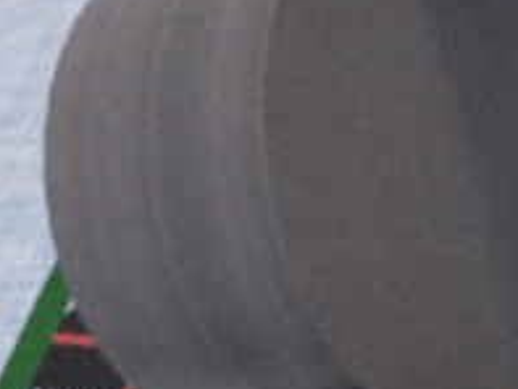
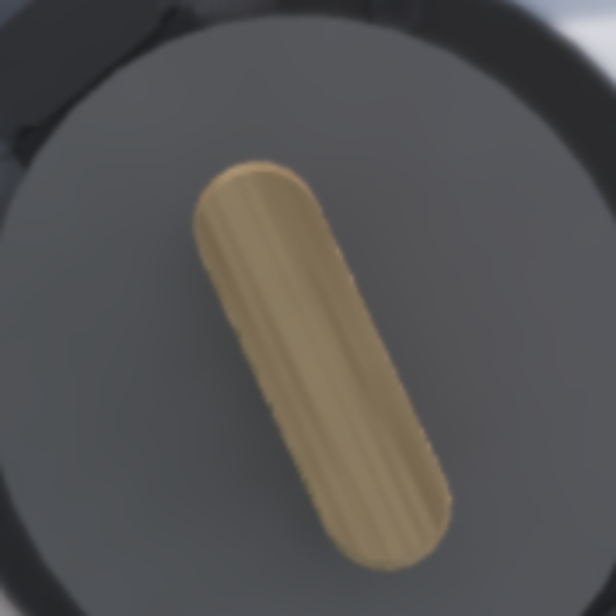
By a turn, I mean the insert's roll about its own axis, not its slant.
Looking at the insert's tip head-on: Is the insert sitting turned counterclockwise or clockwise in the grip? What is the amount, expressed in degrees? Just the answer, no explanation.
Clockwise, 15°
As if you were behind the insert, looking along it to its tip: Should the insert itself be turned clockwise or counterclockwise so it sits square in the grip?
Clockwise
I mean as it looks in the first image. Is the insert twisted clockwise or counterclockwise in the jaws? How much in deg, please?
Counterclockwise, 15°
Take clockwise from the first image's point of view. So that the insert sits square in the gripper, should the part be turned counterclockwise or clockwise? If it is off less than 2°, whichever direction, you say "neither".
Clockwise
